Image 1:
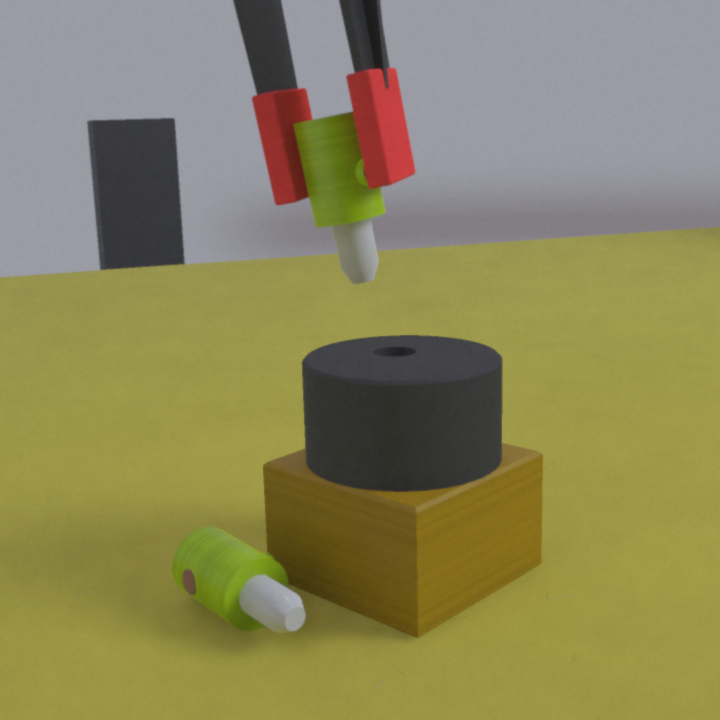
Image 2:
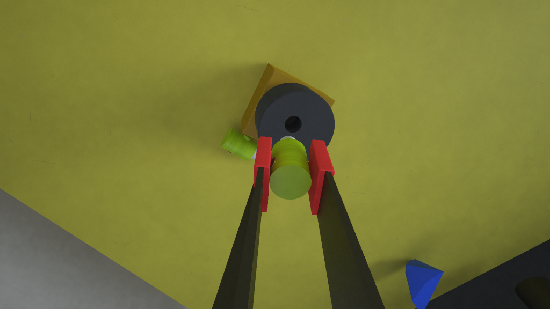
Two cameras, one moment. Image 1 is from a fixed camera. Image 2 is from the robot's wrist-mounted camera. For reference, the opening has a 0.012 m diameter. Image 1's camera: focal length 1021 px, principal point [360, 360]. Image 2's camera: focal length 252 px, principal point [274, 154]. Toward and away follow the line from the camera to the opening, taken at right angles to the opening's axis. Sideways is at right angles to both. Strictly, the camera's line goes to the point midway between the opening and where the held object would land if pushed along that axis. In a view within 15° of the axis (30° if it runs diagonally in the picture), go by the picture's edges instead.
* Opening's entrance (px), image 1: [394, 351]
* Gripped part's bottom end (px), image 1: [363, 281]
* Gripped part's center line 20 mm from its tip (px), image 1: [348, 208]
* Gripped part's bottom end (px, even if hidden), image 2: [287, 140]
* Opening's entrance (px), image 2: [293, 124]
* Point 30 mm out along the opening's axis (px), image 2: [304, 141]
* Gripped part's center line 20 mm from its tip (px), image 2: [288, 156]
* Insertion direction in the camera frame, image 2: [-0.15, -0.44, 0.89]
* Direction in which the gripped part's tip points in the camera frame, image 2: [0.02, -0.48, 0.88]
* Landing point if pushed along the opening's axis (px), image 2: [282, 129]
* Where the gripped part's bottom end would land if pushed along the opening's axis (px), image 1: [365, 353]
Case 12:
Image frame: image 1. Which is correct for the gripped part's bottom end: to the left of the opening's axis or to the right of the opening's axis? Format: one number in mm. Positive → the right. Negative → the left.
-8.2
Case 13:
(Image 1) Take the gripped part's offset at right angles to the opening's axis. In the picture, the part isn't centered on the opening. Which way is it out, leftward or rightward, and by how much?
Leftward, 8.2 mm
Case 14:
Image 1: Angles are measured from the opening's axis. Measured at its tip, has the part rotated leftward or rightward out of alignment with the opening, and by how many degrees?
Rightward, 10°
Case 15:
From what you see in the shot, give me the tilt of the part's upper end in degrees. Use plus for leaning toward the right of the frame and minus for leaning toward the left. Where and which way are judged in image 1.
-10°
